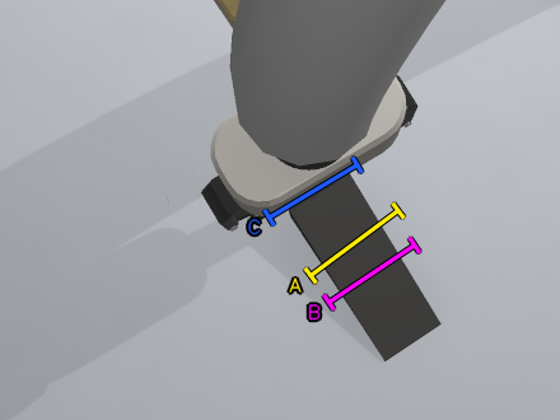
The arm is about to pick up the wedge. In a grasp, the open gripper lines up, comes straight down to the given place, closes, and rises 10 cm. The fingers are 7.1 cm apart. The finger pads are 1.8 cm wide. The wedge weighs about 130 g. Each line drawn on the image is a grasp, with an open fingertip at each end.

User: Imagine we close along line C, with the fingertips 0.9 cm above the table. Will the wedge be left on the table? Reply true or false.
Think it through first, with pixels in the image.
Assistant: Open fingertips: (269, 217) and (357, 164)
Way in: clear.
The fingers overlap it by 3.9 cm from their tips.
Width at the pads: 4.5 cm
Once gripped, the pads press on it head-on.
Weight: about 130 g
Center of mass: (351, 246), 4.2 cm horizontally from the middle of where it's gripped
The pads can hold that.
Answer: false
